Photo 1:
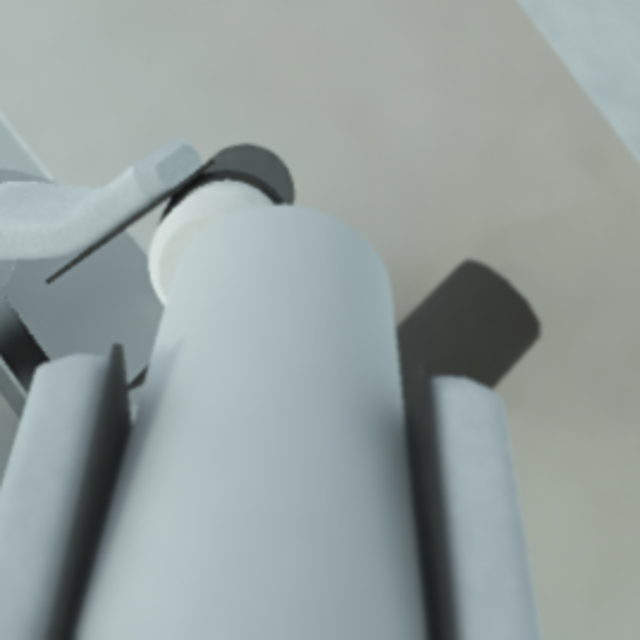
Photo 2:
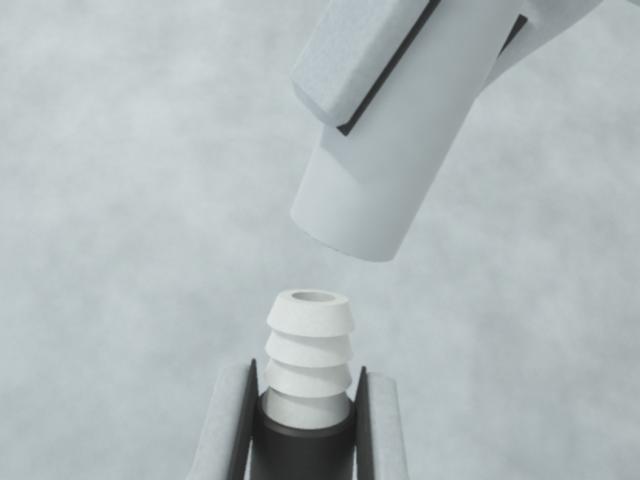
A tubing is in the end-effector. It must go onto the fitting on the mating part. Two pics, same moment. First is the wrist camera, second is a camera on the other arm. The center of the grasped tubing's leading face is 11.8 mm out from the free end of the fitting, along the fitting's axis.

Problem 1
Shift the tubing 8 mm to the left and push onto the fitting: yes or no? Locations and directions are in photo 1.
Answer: No. Tilt the tubing's rear end 2 degrees to the right and 24 degrees toward the top of the picture, pivoting on its leading end. Then make that move, and push it straight on.
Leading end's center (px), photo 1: [281, 296]
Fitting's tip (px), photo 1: [213, 270]
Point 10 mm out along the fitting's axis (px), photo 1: [205, 290]
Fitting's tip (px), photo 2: [313, 296]
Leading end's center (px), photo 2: [342, 233]
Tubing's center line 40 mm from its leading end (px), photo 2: [437, 20]
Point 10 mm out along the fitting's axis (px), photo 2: [317, 242]
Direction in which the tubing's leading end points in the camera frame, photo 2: [-0.37, 0.87, 0.33]
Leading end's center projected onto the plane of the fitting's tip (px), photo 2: [338, 291]
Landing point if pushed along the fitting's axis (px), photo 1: [282, 272]

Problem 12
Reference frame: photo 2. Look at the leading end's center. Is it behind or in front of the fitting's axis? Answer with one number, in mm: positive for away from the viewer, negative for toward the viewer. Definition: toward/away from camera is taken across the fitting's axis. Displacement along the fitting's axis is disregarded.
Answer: 7

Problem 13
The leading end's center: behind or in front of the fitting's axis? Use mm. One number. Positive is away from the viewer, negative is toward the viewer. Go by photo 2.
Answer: 7
